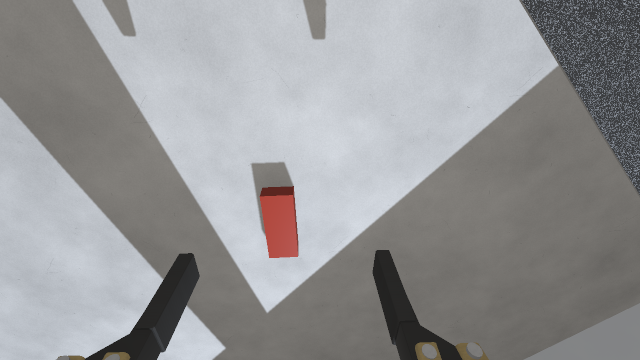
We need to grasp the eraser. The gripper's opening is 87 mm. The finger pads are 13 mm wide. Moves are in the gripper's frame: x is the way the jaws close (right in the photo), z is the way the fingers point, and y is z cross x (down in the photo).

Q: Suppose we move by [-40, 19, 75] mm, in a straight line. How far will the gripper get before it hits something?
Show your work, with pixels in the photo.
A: Path of the gripper's tip: [286, 263] to [243, 209]
Height above the table: 66 mm to -10 mm
After 77 mm, a finger hits the table at [314, 221].
Answer: About 77 mm
